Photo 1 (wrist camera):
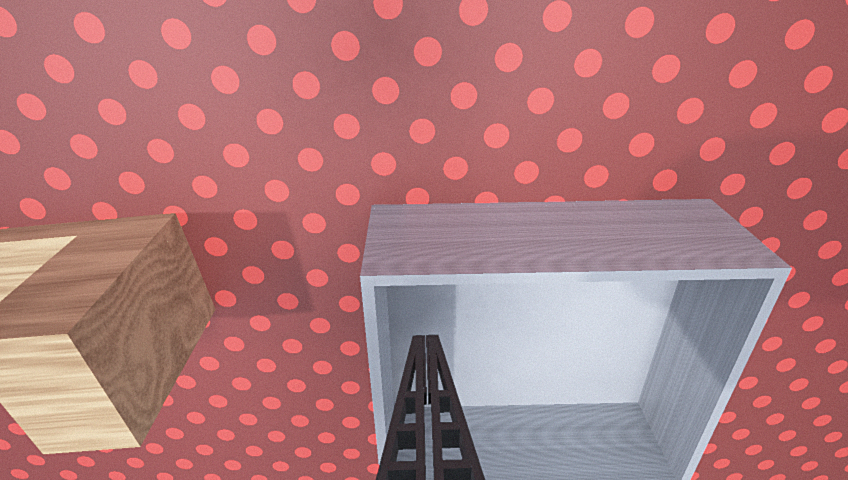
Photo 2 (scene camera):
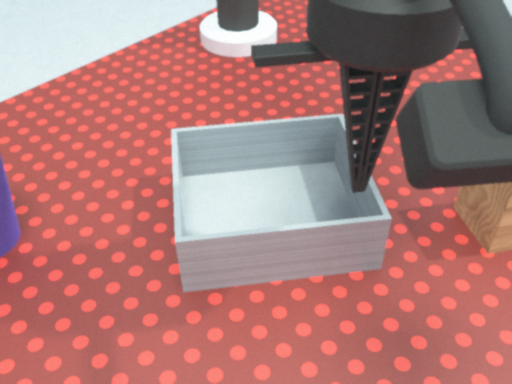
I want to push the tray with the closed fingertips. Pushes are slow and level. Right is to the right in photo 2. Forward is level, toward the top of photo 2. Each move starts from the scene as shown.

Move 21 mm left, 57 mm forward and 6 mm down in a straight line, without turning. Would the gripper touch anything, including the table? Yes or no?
No

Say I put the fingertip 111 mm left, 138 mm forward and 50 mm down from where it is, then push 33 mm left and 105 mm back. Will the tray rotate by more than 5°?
Yes.

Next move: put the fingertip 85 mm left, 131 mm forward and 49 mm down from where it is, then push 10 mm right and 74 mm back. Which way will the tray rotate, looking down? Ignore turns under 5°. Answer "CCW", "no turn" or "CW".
CCW

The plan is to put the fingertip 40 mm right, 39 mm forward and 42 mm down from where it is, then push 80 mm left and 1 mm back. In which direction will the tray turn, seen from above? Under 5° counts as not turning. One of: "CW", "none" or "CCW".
none

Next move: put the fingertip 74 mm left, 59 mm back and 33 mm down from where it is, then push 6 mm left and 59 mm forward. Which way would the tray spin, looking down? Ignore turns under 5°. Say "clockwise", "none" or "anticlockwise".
clockwise

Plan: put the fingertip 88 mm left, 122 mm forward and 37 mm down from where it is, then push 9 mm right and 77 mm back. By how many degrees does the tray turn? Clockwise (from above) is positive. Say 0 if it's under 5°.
-15

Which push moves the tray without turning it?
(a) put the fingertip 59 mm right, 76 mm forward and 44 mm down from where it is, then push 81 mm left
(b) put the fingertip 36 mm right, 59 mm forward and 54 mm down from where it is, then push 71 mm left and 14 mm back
(b)

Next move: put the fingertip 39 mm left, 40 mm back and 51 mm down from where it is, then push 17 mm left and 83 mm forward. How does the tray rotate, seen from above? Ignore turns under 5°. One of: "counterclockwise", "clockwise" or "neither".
neither

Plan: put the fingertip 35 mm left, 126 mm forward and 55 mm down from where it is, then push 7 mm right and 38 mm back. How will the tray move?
It slides, and turns clockwise by about 5° (seen from above).

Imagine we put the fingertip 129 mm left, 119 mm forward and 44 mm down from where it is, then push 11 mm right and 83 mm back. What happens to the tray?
It slides, and turns counterclockwise by about 30° (seen from above).

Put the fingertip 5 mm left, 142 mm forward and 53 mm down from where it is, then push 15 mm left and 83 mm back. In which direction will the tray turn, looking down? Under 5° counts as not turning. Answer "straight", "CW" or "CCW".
CW

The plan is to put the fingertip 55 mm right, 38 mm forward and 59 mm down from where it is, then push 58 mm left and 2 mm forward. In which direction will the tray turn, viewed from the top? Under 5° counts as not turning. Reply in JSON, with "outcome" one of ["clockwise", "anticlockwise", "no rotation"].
{"outcome": "no rotation"}
